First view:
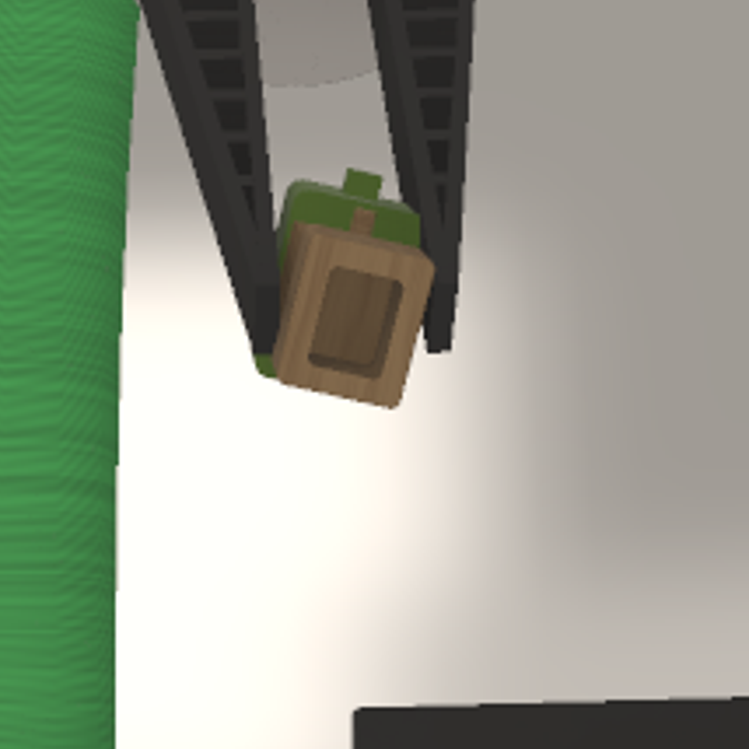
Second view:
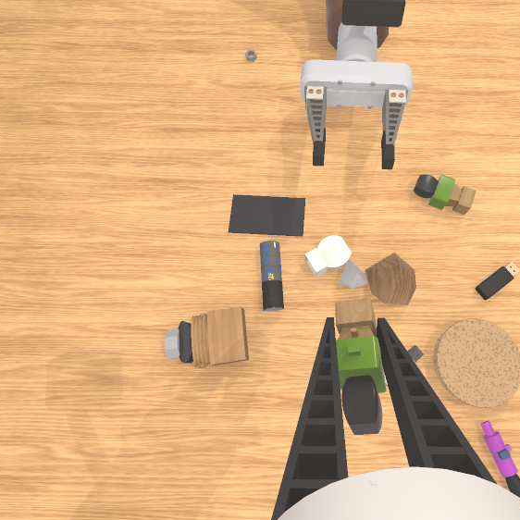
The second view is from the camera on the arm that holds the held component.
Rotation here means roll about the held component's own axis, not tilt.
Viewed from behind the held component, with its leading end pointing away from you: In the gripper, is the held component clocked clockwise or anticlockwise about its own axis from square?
Anticlockwise

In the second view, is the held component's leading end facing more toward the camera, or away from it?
Away

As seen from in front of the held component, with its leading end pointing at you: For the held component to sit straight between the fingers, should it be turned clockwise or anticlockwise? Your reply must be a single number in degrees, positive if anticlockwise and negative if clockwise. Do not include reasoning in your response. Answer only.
14

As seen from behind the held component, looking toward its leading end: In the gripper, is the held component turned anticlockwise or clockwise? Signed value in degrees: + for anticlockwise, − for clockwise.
14

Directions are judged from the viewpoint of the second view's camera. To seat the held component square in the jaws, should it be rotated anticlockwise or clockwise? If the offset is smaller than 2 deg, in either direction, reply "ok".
Clockwise
